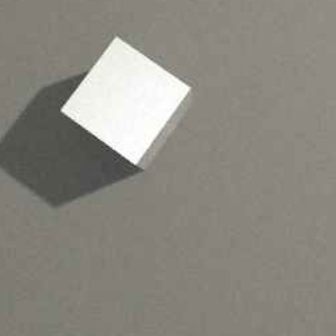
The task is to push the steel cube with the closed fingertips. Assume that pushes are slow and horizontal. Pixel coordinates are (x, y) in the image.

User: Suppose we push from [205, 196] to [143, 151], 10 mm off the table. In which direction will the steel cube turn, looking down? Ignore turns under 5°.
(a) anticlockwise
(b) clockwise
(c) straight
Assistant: b
